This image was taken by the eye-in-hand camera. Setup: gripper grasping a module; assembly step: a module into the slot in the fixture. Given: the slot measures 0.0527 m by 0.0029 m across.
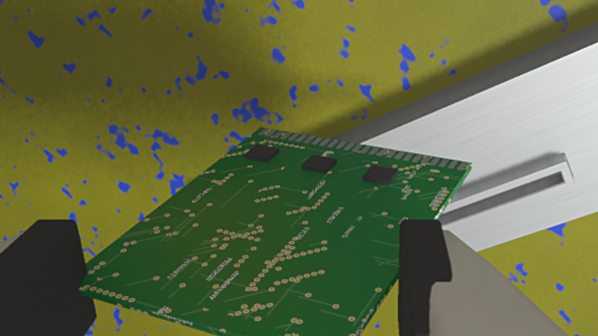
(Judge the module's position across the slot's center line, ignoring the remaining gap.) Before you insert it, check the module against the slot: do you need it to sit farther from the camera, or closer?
Farther
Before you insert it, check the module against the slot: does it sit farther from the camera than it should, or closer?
Closer
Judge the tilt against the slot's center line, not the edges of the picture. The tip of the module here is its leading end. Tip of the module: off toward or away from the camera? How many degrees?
Toward, 9°
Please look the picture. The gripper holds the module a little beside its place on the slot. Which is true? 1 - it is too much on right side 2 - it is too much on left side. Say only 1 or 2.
2
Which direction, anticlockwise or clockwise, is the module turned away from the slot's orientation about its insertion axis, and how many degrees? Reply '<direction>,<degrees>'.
clockwise,26
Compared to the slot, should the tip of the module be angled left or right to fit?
Left.
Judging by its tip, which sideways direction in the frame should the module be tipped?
Left
